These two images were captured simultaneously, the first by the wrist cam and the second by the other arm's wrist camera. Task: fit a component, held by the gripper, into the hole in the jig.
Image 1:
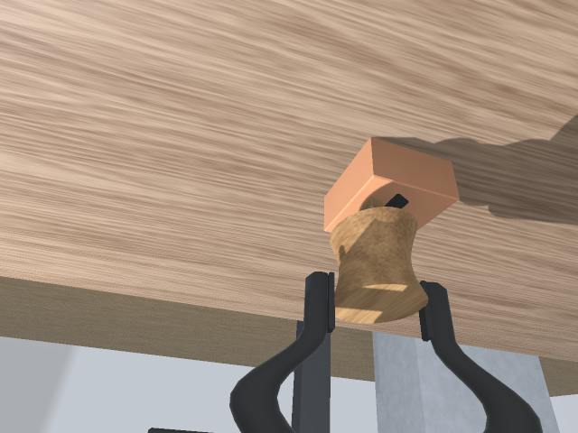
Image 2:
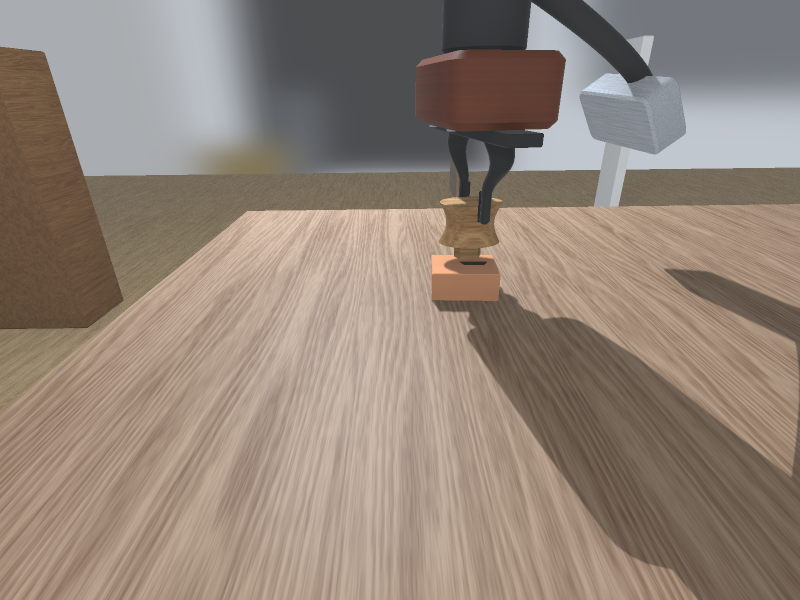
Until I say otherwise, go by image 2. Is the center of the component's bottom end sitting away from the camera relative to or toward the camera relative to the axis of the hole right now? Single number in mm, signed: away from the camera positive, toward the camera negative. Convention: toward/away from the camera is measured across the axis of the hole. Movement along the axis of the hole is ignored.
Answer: +7
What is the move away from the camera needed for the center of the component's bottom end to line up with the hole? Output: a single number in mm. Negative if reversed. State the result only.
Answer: -7
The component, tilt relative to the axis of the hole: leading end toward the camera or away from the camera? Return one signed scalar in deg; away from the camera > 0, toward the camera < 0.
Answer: 0
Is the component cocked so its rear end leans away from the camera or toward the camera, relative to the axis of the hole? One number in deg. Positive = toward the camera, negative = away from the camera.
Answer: 0
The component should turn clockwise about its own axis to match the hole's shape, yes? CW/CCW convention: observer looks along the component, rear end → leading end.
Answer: yes
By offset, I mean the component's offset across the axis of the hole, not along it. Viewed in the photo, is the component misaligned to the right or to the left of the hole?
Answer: Left
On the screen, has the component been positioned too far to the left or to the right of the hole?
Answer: It has been positioned too far to the left.
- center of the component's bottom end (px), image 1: (369, 210)
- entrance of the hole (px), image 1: (391, 208)
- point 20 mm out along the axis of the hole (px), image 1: (396, 258)
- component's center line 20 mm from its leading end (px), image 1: (372, 260)
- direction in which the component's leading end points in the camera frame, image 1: [0.07, -0.84, 0.54]
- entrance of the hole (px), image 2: (473, 263)
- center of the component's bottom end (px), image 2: (467, 257)
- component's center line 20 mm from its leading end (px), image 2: (469, 227)
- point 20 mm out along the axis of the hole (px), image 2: (475, 232)
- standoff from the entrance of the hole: 1 mm
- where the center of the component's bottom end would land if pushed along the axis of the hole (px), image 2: (467, 259)
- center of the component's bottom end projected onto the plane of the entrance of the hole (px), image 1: (369, 207)
